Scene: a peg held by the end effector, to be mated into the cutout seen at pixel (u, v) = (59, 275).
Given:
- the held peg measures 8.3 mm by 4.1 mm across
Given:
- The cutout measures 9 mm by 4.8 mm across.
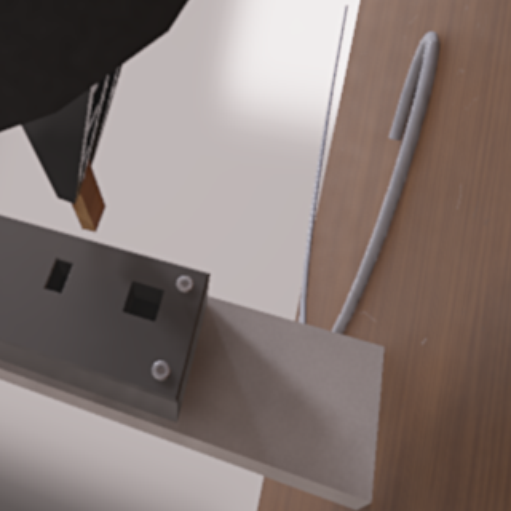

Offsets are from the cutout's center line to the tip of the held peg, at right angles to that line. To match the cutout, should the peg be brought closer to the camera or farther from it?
Closer
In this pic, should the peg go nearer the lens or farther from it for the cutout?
Nearer
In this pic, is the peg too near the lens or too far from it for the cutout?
Too far
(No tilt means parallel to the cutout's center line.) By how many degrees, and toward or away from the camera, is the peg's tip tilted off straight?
3 degrees, toward the camera.
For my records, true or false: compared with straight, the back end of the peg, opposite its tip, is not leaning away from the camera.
False
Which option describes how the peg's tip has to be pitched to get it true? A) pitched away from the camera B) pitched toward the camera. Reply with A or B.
A
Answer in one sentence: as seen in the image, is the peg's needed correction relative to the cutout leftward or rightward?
Its needed correction is leftward.
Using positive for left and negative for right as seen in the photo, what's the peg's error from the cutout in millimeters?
-13.2 mm
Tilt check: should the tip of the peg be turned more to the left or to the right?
left
